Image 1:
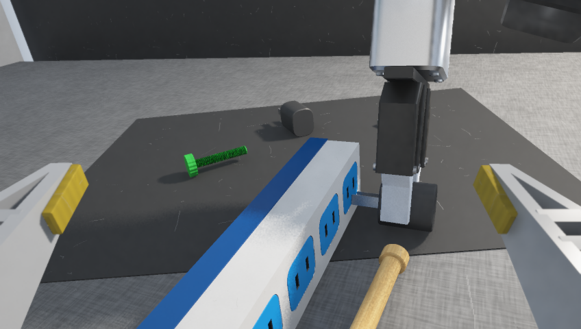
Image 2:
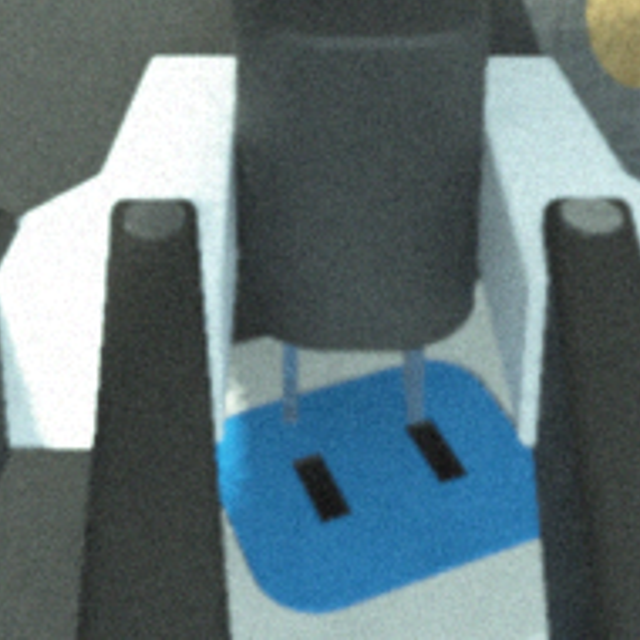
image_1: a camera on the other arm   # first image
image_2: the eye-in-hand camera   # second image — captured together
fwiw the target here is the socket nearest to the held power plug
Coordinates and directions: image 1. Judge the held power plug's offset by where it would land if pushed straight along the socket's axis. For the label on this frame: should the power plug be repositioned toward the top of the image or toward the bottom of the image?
Top
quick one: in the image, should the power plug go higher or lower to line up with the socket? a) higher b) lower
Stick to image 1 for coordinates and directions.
a
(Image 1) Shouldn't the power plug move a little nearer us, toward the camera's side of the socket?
Yes
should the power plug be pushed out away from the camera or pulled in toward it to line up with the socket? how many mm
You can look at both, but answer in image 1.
pulled in toward the camera, 4 mm
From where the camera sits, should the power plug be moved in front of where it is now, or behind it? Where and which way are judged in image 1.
in front
